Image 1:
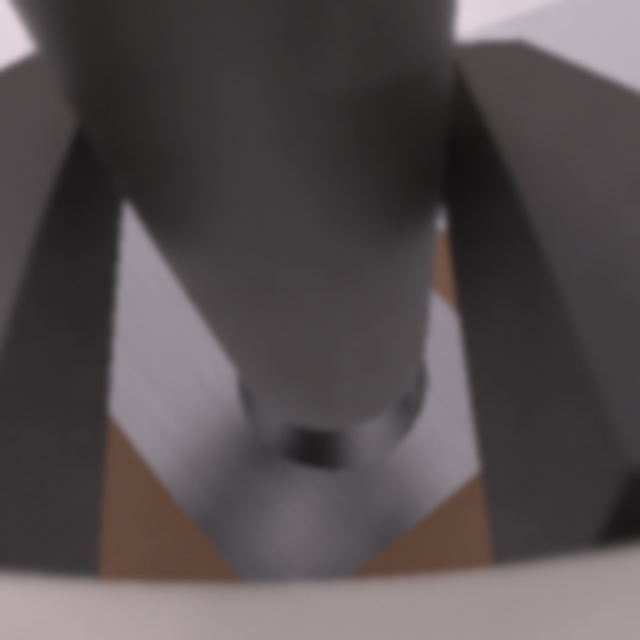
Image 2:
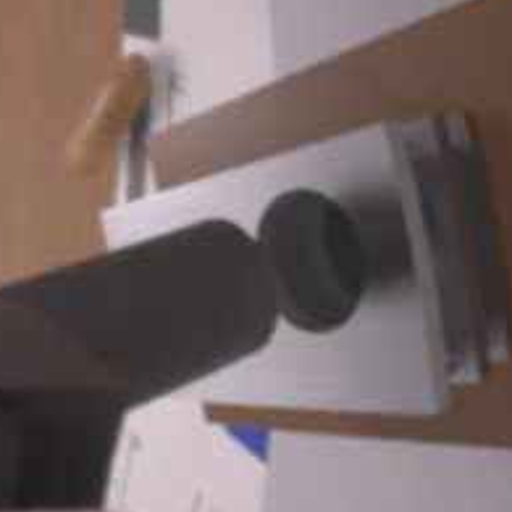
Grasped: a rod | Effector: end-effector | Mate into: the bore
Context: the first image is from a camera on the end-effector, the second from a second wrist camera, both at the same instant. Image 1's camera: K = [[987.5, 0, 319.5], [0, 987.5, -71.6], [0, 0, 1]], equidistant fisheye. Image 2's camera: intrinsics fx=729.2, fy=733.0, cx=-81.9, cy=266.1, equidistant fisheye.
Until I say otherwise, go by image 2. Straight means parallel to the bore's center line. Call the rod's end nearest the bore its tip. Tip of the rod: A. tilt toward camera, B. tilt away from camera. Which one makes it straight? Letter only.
B
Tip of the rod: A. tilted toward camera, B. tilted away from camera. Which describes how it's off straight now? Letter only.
A
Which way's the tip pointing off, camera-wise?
Toward the camera.
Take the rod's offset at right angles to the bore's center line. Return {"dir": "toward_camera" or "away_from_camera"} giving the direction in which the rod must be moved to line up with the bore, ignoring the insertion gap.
{"dir": "toward_camera"}
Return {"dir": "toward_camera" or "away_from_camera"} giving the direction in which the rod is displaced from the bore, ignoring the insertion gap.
{"dir": "away_from_camera"}
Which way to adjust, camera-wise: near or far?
Near.
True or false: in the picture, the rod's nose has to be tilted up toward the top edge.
False
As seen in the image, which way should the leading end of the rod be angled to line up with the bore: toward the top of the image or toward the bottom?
bottom
